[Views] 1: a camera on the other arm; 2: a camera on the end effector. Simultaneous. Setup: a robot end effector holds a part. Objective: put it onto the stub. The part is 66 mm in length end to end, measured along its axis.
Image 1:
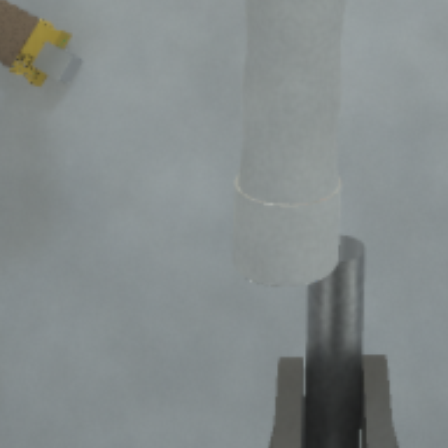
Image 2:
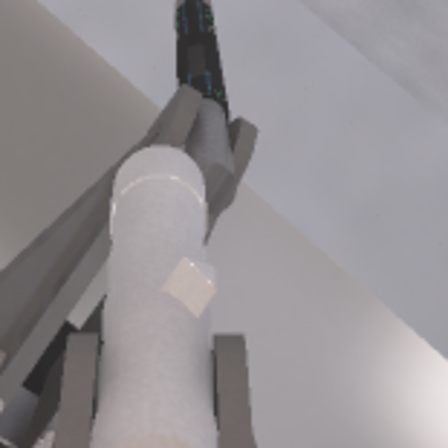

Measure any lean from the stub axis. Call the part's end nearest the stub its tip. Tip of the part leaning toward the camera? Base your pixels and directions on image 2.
Yes

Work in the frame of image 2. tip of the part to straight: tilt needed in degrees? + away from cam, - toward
+2°

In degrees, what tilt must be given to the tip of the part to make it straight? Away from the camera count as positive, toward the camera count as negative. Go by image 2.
+2°

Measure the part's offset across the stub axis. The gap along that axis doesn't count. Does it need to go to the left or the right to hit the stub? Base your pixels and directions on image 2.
right

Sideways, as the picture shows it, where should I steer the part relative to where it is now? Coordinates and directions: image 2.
Further right
